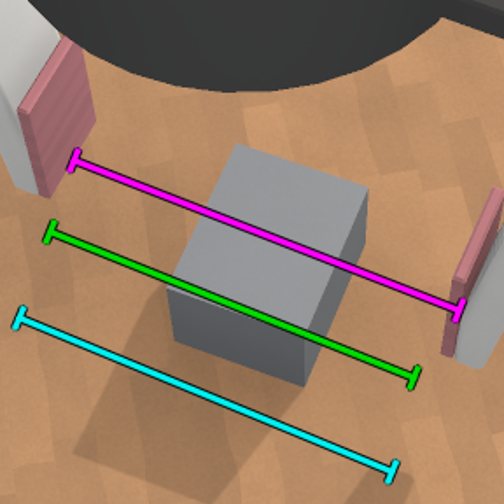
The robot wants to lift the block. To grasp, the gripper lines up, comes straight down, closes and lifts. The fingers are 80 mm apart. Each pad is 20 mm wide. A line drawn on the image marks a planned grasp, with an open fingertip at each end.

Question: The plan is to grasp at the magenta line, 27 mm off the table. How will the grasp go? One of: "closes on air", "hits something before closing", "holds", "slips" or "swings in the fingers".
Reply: closes on air
